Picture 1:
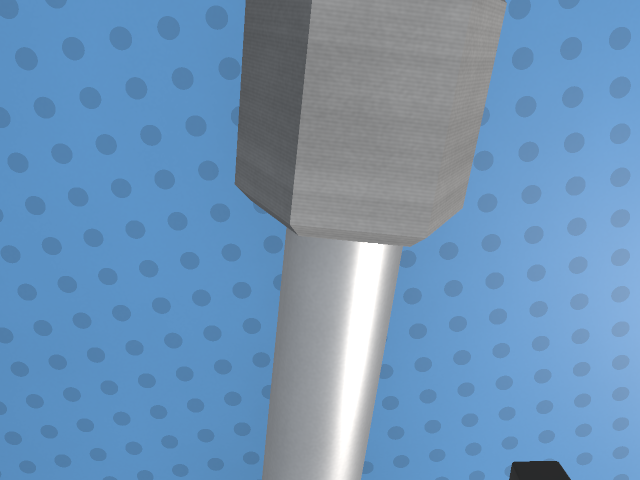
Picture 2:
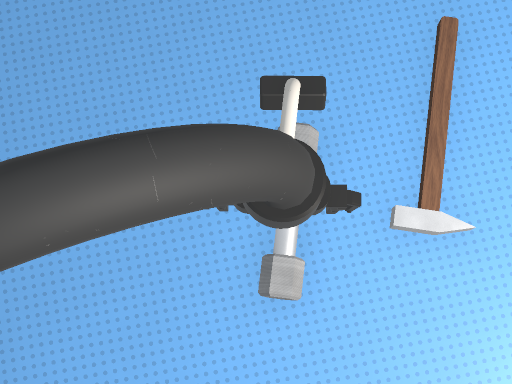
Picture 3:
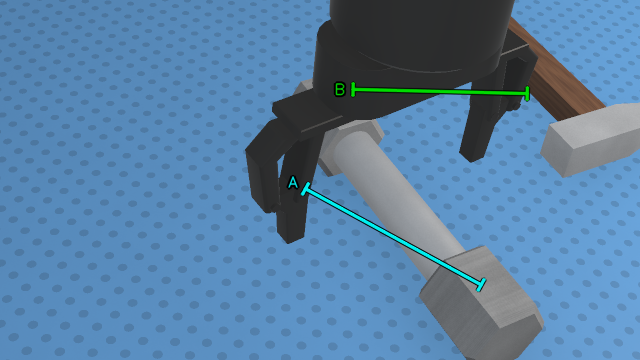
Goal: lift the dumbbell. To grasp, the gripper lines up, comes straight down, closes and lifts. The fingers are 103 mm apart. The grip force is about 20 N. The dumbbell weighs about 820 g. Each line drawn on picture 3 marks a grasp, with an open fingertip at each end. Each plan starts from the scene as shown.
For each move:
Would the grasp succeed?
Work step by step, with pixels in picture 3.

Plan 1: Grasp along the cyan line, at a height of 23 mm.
Open fingertips: [305, 188] and [481, 284]
Way in: a finger hits the dumbbell at [492, 256].
Answer: No

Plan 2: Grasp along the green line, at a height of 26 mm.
Open fingertips: [353, 89] and [527, 93]
Way in: a finger hits the dumbbell at [339, 75].
Answer: No
